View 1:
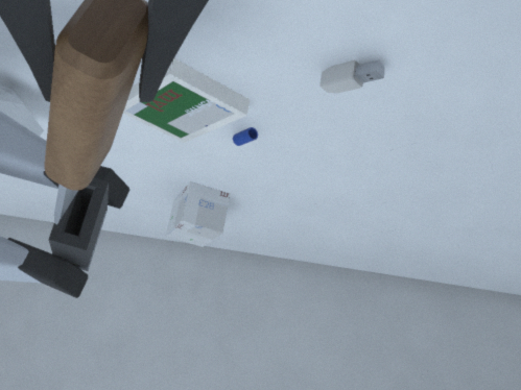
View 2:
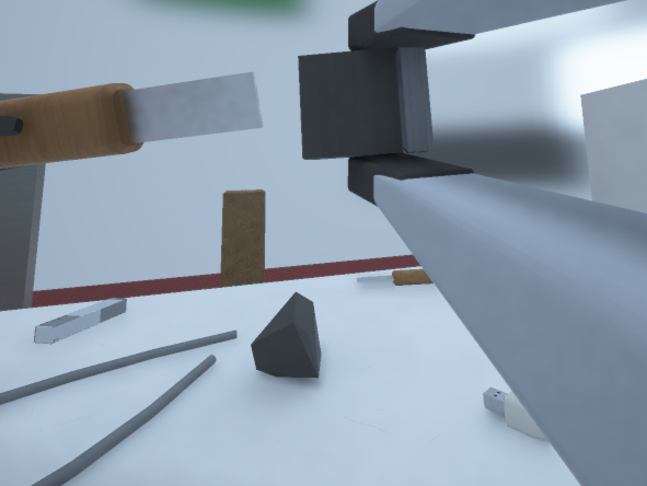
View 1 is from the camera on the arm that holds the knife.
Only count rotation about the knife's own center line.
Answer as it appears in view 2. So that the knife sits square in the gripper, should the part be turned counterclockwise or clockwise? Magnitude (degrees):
Clockwise, 29 degrees
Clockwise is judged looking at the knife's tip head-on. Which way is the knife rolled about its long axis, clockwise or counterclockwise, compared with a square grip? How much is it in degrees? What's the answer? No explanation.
Counterclockwise, 29 degrees
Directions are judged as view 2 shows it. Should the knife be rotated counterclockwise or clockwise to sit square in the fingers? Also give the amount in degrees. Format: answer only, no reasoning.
Clockwise, 29 degrees
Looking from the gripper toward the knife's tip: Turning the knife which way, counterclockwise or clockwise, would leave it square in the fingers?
Counterclockwise
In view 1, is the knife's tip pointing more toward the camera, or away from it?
Away
